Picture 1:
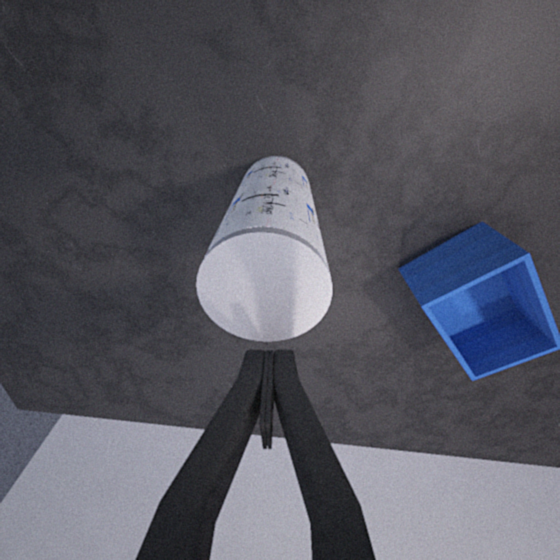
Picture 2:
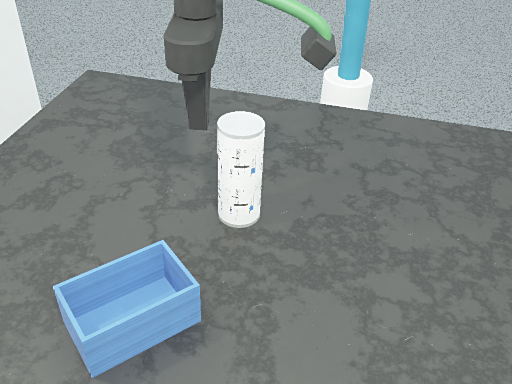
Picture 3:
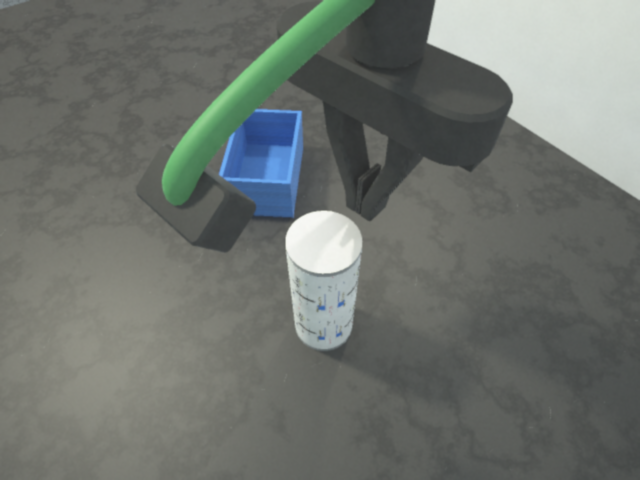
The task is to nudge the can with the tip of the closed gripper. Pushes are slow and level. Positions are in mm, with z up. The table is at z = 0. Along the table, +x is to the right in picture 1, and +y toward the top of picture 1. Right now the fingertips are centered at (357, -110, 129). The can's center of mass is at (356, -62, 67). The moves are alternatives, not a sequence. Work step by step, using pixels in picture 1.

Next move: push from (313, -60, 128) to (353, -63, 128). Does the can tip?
Center of mass: (272, 225)
Path: (160, 280) to (257, 287)
The push is 128 mm up, and the edge of the base is 26 mm past the center of mass.
Tipping takes table friction over about 0.2, and most tables have more.
Answer: Yes.

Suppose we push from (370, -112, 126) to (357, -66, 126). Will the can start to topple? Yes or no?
Center of mass: (272, 225)
Path: (296, 362) to (268, 289)
The push is 126 mm up, and the edge of the base is 26 mm past the center of mass.
Tipping takes table friction over about 0.2, and most tables have more.
Answer: Yes

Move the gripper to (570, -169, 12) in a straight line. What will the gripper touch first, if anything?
Path of the gripper's tip: (270, 363) to (499, 308)
Height above the table: 129 mm to 12 mm
After 160 mm, a finger hits the tray at (442, 328).
Answer: The tray
